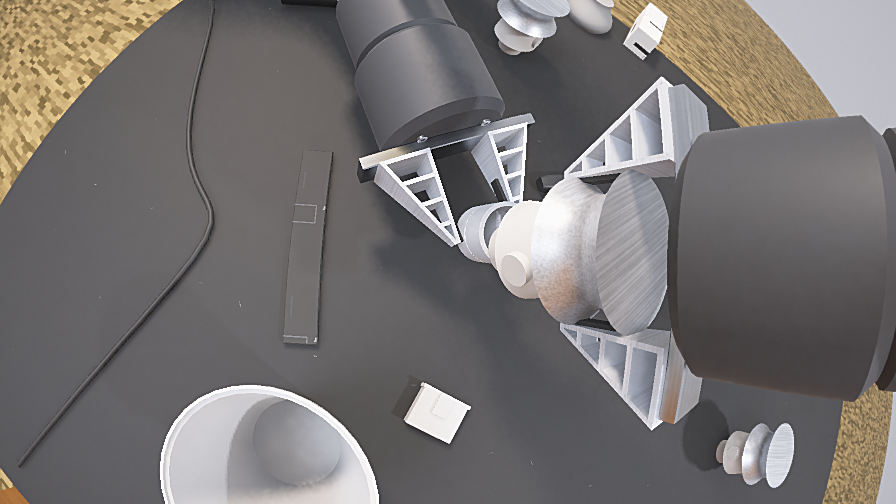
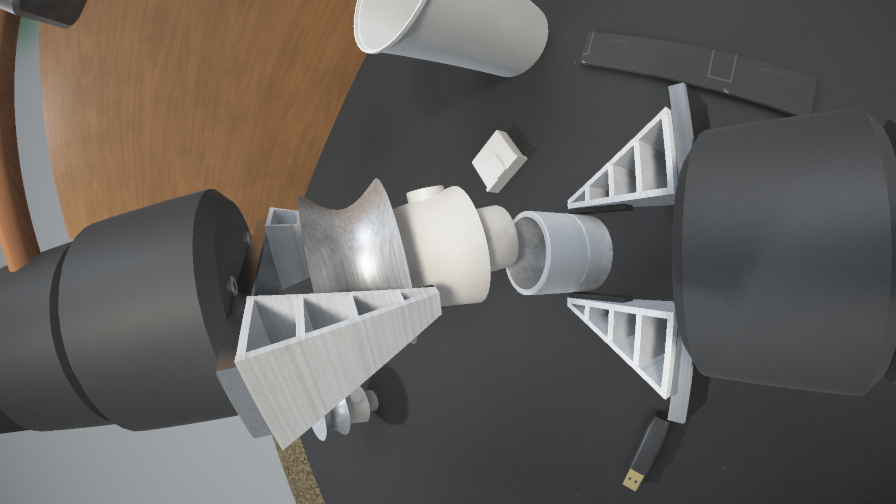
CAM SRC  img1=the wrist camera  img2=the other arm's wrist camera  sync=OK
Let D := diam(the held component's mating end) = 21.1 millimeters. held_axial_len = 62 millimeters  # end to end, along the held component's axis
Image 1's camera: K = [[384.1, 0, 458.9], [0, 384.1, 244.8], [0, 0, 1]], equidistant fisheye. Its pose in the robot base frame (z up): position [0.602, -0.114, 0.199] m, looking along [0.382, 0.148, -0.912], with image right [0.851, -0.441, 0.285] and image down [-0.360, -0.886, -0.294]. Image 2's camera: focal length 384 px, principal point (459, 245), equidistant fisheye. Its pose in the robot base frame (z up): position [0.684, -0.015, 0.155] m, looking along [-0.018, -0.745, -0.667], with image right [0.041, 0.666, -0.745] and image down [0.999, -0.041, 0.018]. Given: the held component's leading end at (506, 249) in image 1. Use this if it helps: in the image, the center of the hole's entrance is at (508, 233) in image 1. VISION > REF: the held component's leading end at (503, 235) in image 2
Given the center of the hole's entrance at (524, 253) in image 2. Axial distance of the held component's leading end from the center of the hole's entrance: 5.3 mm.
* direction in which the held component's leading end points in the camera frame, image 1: [-0.58, -0.01, 0.81]
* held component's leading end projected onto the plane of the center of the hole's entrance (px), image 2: (516, 236)
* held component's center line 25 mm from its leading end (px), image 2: (433, 252)
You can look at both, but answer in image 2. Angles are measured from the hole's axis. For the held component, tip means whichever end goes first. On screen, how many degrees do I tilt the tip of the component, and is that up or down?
13.2°, down
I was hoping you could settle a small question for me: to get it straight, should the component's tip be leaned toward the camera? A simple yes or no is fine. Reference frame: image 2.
No
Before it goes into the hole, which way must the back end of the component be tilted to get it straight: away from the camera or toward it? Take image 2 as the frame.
The back end must be tilted 4.2° toward the camera.
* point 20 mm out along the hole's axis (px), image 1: (533, 232)
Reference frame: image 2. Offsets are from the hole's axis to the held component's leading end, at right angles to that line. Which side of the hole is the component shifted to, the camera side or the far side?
The far side, 5 mm.
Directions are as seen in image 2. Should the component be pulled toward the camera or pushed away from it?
pulled
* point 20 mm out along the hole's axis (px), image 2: (469, 252)
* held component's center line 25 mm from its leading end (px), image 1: (552, 250)
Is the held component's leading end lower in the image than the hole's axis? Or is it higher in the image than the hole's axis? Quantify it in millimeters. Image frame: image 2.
6 mm higher
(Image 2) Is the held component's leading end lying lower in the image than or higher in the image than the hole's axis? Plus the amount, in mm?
6 mm higher
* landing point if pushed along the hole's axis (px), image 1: (500, 248)
